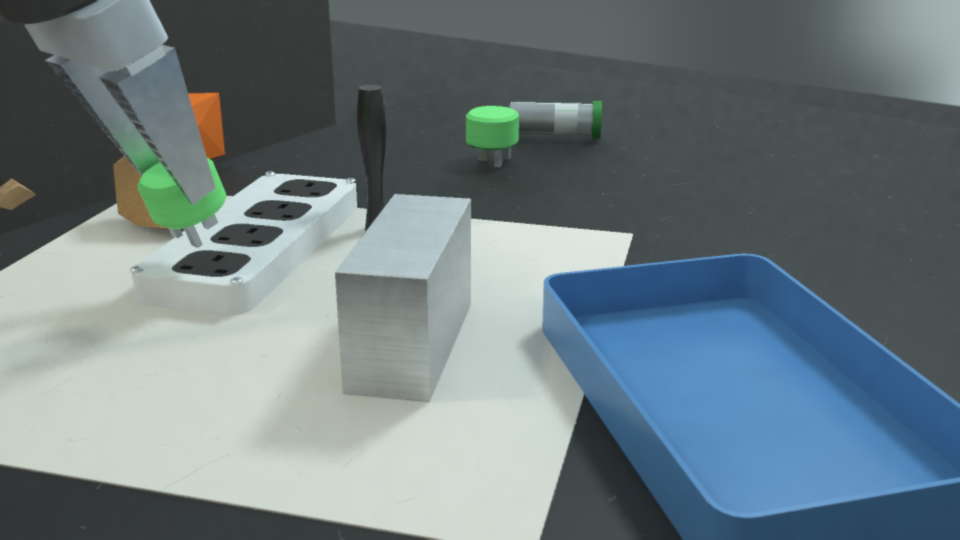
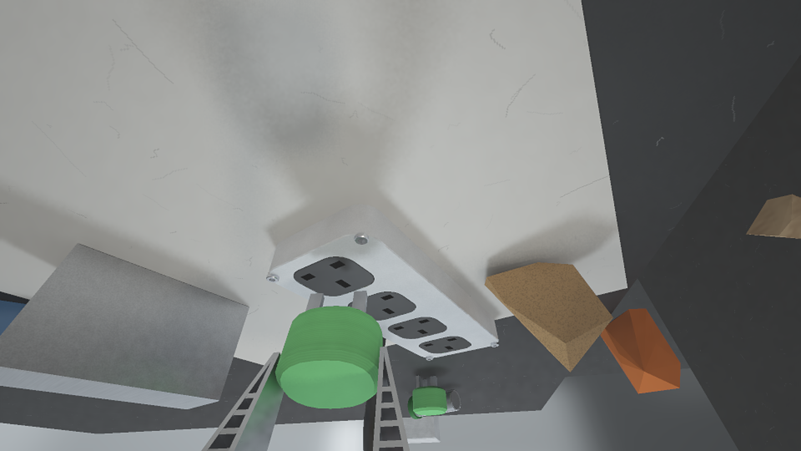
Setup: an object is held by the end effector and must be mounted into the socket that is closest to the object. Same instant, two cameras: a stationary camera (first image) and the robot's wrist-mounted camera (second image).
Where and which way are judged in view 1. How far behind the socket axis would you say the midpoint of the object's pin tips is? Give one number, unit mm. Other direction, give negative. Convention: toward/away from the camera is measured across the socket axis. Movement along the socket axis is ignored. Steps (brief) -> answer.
View 1: leading end at (200, 232), socket at (211, 263)
View 2: leading end at (342, 306), socket at (334, 278)
Let g be the gap along the axis, d the offset away from view 1's camera, and s the offset to the right in view 1
s ≈ -4.0 mm
In view 1 it looks 18.6 mm out along the axis: 0.92 g + 0.39 d = 18.6
In view 2 it looks 6.2 mm across the axis (right is positive): 0.98 d - 0.21 s = 6.2
Solving: g = 17.9 mm, d = 5.5 mm
Answer: 5.5
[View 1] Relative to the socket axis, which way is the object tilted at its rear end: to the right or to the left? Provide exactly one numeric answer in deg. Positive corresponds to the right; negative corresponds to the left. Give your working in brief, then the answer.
Leading end at (200, 232)
20 mm back along its center line: (188, 203)
If it were straight, that would be at (197, 200)
The difference has a component of 9.2 px to the left
At about 1.81 px/mm, that's 9.2 / 1.81 = 5.1 mm
Its rear end leans asin(5.1 / 20) = 15° that way, so its leading end points to the right
Answer: -15
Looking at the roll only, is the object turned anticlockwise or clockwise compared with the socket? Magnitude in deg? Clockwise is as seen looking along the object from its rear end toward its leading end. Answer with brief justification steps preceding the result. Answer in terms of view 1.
Across its leading end, its midline runs from (184, 242) to (216, 222)
Matched to the socket, that would run from (192, 243) to (209, 221)
So it's rolled about 31° clockwise
Answer: Clockwise, 31°
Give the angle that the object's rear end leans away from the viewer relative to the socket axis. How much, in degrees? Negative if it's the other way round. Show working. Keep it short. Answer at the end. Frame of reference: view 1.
Leading end at (200, 232)
20 mm back along its center line: (188, 203)
If it were straight, that would be at (197, 200)
The difference has a component of 1.3 px toward the viewer
At about 0.58 px/mm, that's 1.3 / 0.58 = 2.2 mm
Its rear end leans asin(2.2 / 20) = 6° that way, so its leading end points away from the viewer
Answer: -6
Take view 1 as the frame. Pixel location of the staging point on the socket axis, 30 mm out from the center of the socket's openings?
(206, 215)
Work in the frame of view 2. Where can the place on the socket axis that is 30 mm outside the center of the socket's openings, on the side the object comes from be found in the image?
(326, 330)
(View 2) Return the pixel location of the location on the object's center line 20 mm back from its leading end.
(336, 339)
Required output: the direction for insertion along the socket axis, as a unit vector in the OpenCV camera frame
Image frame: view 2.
[-0.01, -0.77, 0.64]
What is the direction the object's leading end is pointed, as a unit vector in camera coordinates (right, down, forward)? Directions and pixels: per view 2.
[-0.02, -0.56, 0.83]
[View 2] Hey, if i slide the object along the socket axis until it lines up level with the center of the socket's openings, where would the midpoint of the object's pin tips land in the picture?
(345, 277)
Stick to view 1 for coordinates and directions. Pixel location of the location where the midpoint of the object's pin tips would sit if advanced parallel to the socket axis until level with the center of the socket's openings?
(204, 260)
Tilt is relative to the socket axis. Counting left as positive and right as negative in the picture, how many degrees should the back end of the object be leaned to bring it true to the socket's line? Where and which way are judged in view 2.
-3°
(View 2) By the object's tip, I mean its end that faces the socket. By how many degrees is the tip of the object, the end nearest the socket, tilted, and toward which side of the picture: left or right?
3° to the right
